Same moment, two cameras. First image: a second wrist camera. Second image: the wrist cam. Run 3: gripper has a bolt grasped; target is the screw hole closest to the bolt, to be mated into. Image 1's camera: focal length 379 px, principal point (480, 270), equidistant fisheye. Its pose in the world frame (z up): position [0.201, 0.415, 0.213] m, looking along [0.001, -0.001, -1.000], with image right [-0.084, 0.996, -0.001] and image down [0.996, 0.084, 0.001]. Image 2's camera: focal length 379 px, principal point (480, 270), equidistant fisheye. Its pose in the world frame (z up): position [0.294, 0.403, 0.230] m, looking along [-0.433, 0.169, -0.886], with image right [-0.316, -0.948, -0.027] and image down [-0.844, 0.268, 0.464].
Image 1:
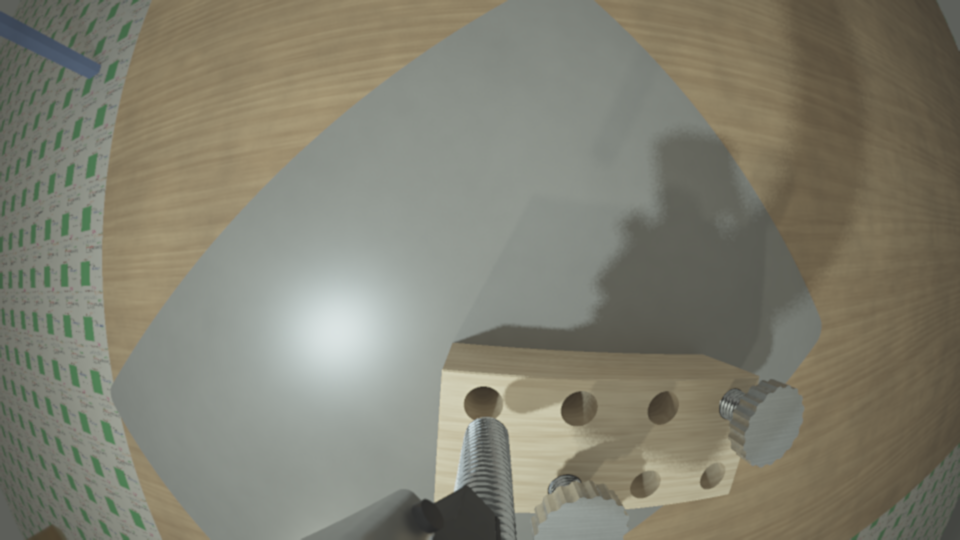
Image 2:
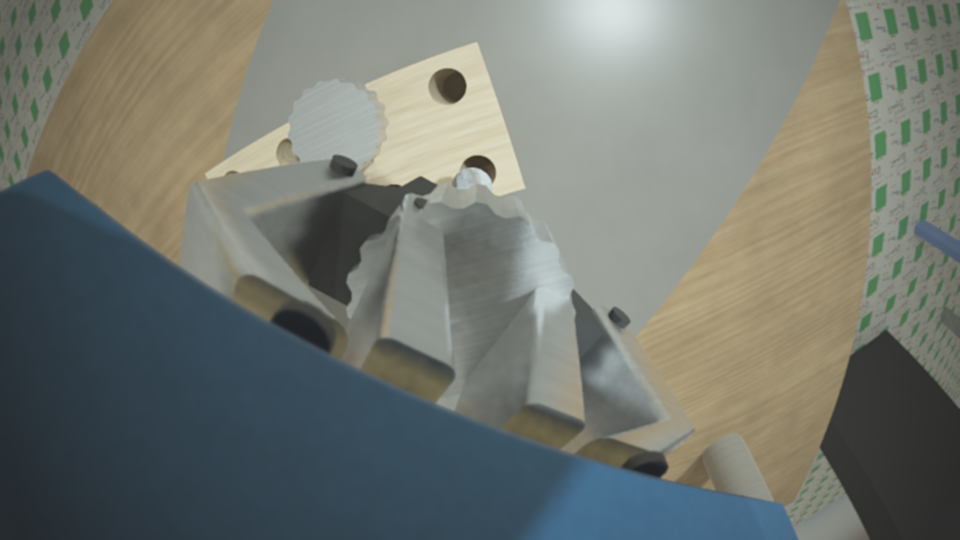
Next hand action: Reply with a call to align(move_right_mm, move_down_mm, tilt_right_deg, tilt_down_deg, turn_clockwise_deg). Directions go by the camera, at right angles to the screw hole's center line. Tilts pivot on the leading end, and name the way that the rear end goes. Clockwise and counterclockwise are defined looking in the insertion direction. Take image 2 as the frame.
align(1.4, 0.9, -1, 2, 0)
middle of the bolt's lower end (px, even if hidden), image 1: (486, 435)
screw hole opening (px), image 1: (483, 404)
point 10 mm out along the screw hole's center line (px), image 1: (483, 413)
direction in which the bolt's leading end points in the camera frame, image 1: [0.04, -0.02, 1.00]
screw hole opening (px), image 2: (477, 172)
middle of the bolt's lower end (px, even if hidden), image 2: (471, 187)
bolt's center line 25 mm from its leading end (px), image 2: (470, 204)
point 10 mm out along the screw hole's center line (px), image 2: (477, 178)
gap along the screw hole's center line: 29 mm
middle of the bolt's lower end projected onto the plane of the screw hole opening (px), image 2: (474, 170)
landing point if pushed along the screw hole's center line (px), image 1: (485, 407)
